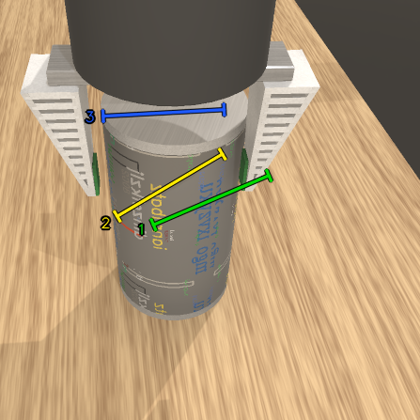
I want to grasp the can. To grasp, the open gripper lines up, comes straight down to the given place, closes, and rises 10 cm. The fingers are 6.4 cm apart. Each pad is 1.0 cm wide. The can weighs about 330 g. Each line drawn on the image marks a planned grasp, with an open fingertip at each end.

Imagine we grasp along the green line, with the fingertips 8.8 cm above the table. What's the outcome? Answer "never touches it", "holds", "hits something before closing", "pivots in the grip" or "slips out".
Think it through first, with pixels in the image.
Open fingertips: (153, 224) and (268, 175)
Way in: clear.
The fingers overlap it by 3.4 cm from their tips.
They meet a corner or a slope.
That's too steep for friction to hold.
Answer: slips out
